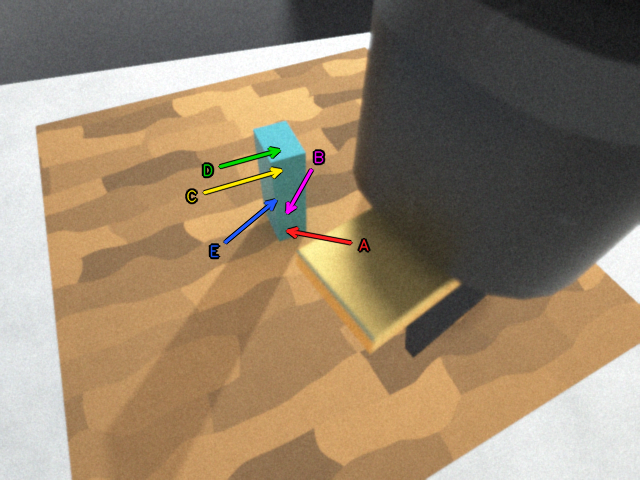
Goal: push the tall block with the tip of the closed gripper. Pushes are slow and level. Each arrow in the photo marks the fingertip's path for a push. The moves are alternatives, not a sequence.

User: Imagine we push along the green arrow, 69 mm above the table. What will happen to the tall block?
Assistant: It starts to tip over.

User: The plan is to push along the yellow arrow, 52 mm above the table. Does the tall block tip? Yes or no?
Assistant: Yes
